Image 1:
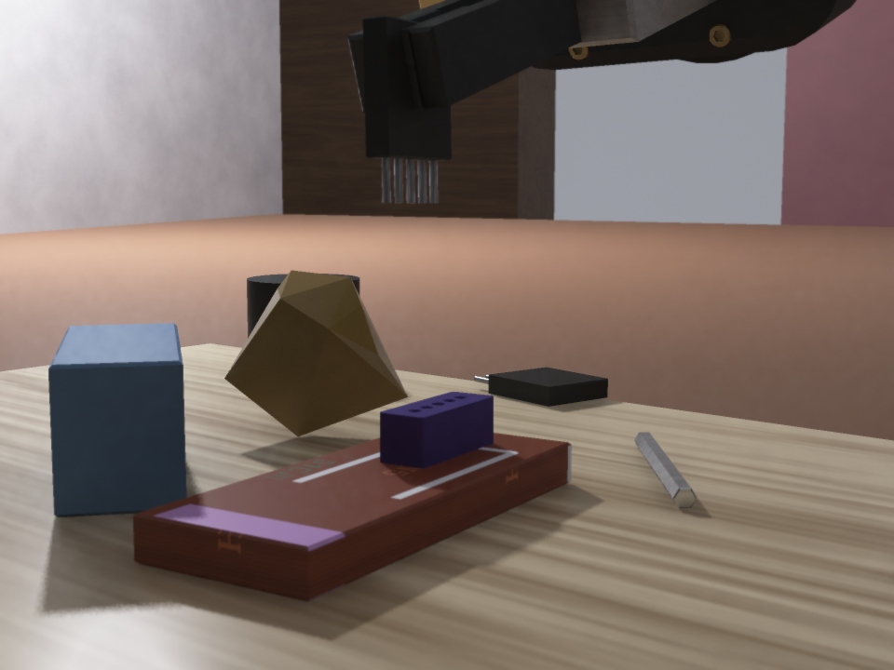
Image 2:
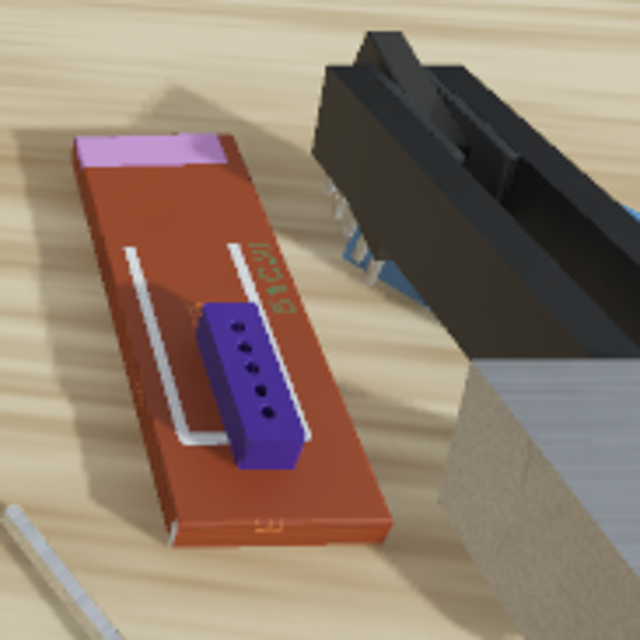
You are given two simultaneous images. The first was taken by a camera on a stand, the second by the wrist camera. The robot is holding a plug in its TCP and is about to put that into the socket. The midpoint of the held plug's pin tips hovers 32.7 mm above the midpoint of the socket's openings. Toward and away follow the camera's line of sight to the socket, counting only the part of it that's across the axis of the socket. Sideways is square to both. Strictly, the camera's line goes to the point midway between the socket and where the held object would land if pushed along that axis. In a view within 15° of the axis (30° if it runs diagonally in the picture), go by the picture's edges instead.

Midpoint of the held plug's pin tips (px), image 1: x=411, y=203
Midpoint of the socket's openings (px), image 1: x=438, y=403
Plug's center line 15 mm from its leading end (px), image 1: x=409, y=110
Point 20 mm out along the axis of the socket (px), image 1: x=438, y=282
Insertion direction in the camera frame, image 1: [0.00, 0.99, 0.13]
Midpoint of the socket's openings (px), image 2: x=252, y=367
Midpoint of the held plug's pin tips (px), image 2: x=346, y=234
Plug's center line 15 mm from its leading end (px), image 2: x=381, y=162
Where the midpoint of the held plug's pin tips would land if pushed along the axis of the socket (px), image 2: x=296, y=373
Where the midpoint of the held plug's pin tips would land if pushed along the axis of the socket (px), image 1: x=411, y=399
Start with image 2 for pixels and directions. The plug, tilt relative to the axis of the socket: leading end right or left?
Left
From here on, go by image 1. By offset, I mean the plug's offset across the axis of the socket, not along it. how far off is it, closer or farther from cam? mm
farther, 4.3 mm
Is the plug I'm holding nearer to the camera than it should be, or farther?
It's farther than it should be.
